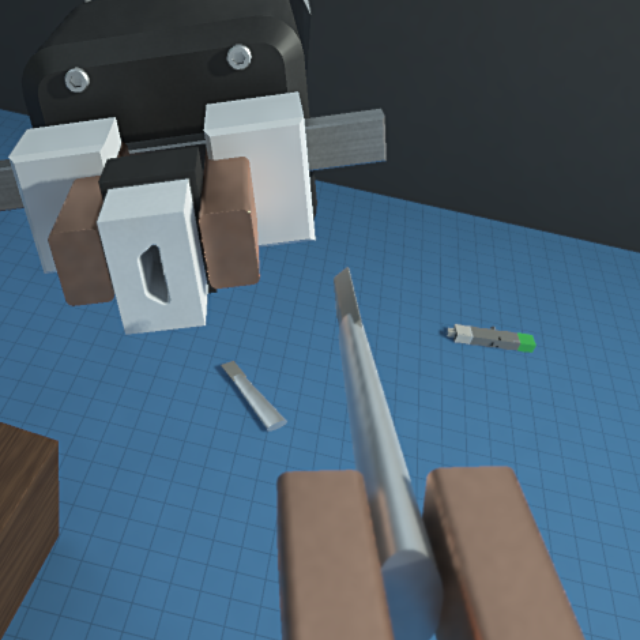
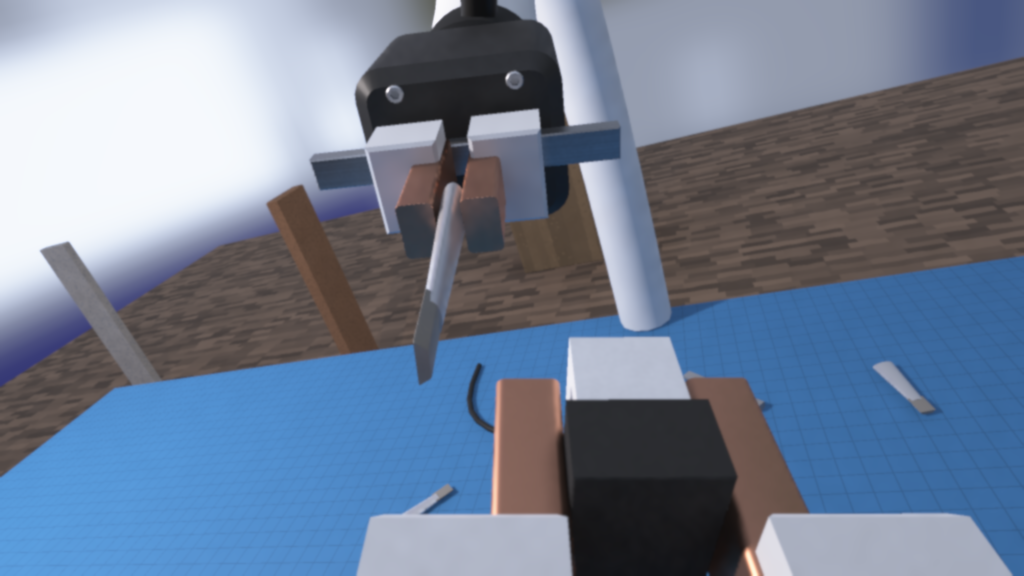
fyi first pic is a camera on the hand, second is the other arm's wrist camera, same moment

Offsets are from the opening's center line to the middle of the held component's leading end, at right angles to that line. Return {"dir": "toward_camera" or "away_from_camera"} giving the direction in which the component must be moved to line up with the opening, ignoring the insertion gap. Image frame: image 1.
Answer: {"dir": "away_from_camera"}

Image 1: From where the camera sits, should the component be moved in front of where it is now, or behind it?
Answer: behind

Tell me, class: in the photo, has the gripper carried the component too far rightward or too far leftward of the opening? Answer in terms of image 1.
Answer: It has carried it too far rightward.

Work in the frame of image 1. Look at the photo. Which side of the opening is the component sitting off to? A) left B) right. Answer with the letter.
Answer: B

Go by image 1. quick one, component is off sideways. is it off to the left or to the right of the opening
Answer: to the right
